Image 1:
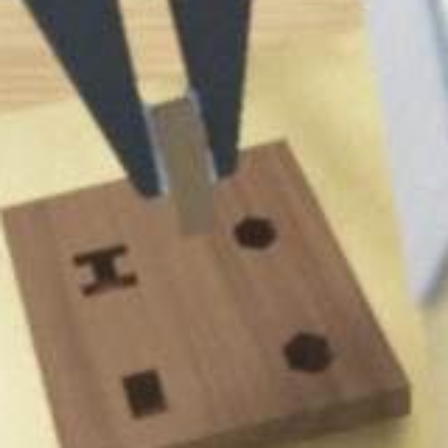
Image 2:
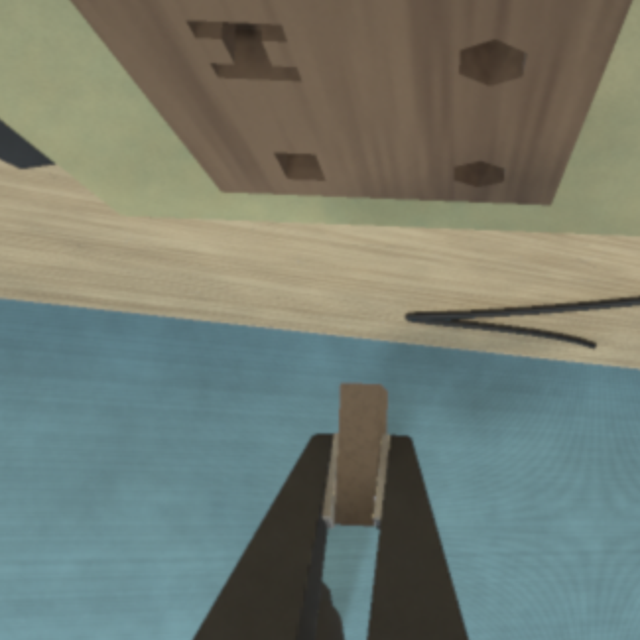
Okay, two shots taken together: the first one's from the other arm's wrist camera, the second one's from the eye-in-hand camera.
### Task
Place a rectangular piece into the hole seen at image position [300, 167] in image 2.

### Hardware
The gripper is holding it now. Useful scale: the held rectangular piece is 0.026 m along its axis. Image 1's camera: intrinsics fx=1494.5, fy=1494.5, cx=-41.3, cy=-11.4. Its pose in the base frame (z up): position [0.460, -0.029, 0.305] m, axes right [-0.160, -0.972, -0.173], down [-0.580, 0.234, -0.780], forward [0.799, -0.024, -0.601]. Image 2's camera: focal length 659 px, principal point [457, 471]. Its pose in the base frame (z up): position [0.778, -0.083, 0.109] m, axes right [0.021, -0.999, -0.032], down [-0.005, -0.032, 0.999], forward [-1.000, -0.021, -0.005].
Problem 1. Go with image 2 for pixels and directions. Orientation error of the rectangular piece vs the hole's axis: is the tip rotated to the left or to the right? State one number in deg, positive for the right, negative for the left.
1
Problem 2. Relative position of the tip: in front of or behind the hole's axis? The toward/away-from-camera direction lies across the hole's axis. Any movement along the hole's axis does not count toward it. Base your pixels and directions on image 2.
in front
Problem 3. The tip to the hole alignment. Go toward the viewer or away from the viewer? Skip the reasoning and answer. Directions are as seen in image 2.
away
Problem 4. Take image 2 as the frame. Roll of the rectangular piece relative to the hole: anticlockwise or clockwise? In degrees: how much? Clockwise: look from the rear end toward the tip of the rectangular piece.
anticlockwise, 2°
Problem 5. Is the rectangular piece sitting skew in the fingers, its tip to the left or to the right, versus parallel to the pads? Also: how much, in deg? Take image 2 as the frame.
right, 1°
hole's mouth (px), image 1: [145, 393]
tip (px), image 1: [189, 215]
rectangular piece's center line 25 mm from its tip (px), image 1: [177, 120]
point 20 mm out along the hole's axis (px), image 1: [135, 331]
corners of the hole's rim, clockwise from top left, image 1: [120, 376], [156, 367], [171, 411], [133, 420]
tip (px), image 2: [365, 387]
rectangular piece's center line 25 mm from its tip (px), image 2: [359, 520]
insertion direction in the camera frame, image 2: [0.03, -1.00, 0.01]
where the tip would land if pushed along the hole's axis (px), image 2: [372, 158]
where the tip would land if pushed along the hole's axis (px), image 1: [206, 357]
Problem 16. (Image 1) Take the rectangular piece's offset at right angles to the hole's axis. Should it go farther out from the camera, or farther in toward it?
Farther in toward the camera, 7.3 mm.
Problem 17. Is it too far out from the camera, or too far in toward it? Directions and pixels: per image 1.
Too far out from the camera, 7.3 mm.
